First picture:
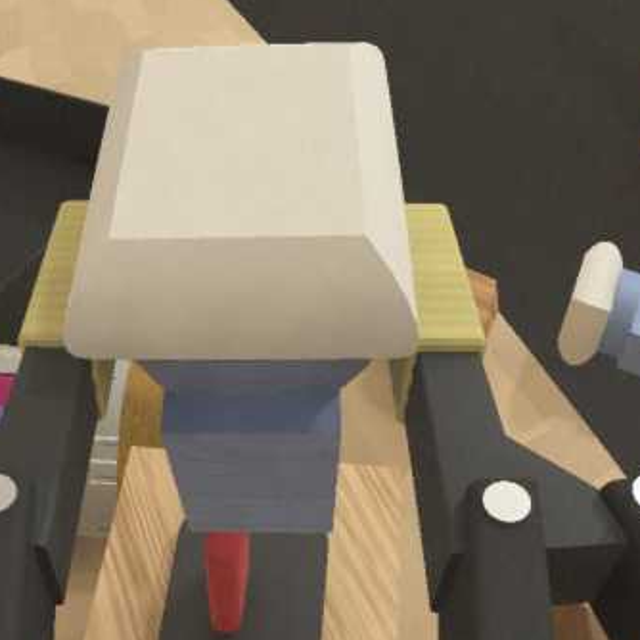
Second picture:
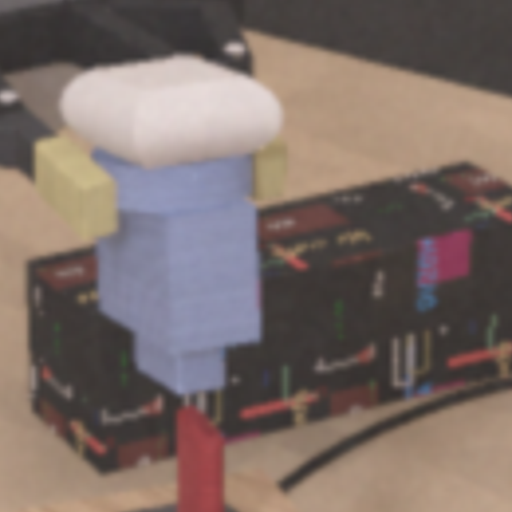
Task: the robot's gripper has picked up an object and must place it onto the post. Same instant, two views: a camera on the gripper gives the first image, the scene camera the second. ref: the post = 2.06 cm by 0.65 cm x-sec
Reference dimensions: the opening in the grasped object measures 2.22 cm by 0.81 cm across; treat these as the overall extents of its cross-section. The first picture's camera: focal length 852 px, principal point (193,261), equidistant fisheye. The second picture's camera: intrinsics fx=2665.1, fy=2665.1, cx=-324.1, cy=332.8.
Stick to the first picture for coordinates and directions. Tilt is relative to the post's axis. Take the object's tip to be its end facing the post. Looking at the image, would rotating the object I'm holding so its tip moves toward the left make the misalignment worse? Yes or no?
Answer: No
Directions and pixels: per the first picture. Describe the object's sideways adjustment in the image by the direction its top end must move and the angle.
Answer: Right, 3°
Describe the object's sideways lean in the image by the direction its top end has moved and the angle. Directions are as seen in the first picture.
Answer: Left, 3°
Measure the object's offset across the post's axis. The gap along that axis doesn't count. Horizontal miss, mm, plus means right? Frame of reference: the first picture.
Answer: 7.9 mm
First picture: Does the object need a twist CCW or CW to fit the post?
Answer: It needs a 4° twist CW.
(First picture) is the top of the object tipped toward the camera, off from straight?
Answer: yes
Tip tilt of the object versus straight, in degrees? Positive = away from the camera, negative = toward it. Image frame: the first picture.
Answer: +9°
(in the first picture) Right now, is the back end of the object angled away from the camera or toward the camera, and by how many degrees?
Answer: Toward the camera, 9 degrees
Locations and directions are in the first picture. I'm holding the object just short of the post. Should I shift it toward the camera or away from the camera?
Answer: I should shift it toward the camera.
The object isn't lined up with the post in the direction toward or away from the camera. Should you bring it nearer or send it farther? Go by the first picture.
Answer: Nearer
